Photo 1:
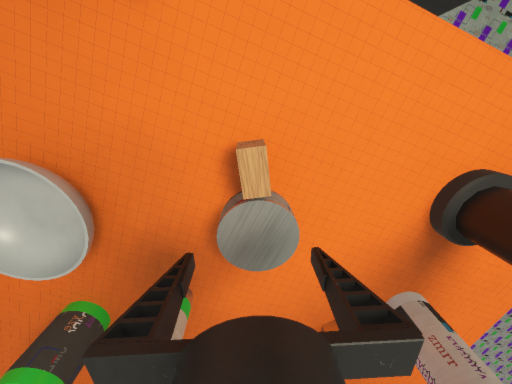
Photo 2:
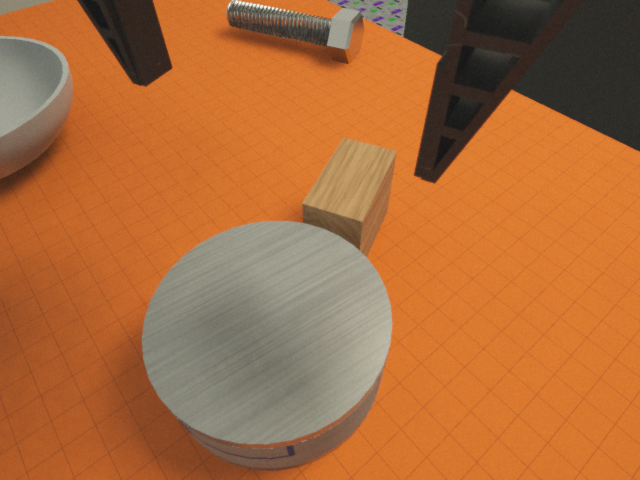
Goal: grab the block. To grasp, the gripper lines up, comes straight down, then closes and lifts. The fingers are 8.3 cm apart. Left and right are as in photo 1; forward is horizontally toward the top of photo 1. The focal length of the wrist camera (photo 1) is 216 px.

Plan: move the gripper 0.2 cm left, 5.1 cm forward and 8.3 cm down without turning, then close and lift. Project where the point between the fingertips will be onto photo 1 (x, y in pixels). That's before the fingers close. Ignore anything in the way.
(249, 159)

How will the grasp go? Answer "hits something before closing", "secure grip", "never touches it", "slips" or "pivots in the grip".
secure grip

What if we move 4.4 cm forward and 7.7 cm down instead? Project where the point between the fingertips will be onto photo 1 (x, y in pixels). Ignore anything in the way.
(250, 168)

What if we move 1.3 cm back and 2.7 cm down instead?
(252, 249)
